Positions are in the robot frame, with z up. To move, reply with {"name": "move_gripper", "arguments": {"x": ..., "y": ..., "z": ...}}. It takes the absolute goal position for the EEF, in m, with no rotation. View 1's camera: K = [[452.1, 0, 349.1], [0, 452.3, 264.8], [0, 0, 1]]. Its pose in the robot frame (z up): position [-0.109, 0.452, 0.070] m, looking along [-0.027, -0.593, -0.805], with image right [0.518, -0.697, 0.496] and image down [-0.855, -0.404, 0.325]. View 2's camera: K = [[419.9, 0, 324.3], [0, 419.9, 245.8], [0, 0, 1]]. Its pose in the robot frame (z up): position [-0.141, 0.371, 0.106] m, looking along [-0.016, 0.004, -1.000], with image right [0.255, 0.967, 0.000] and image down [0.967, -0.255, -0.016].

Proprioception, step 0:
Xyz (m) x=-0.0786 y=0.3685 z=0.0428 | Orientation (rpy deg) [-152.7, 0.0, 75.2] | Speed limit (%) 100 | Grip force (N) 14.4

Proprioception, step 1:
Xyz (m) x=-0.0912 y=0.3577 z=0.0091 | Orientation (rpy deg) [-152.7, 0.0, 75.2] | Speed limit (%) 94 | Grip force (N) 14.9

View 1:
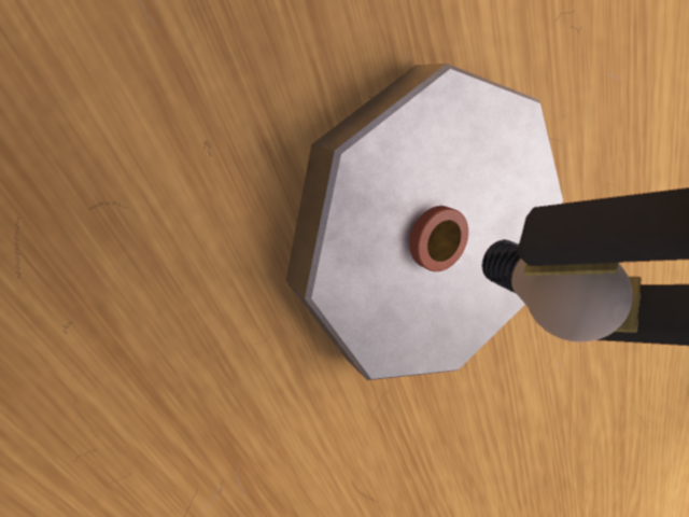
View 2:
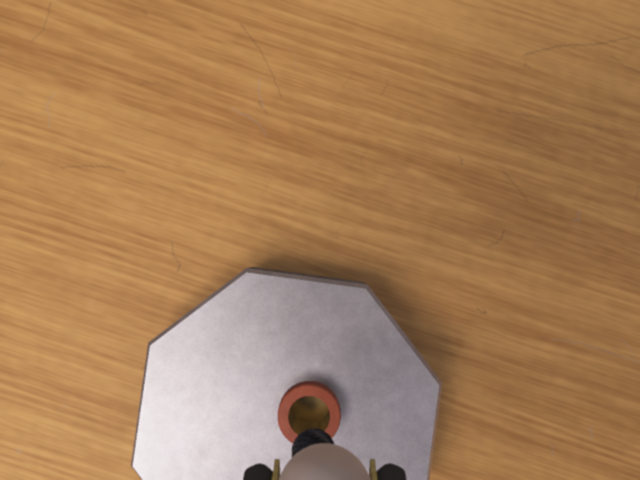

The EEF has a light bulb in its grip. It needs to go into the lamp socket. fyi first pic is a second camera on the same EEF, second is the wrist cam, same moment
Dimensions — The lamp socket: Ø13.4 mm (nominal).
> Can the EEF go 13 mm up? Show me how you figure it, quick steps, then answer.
Now at x=-0.0912 y=0.3577 z=0.0091
Move by x=0.0000 y=0.0000 z=0.0130
x: -0.0912 + 0.0000 = -0.0912
y: 0.3577 + 0.0000 = 0.3577
z: 0.0091 + 0.0130 = 0.0221
=> {"name": "move_gripper", "arguments": {"x": -0.0912, "y": 0.3577, "z": 0.0221}}
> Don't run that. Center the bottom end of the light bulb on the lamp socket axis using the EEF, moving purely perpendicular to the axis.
{"name": "move_gripper", "arguments": {"x": -0.0918, "y": 0.3559, "z": 0.0091}}
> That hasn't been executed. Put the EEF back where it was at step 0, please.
{"name": "move_gripper", "arguments": {"x": -0.0786, "y": 0.3685, "z": 0.0428}}
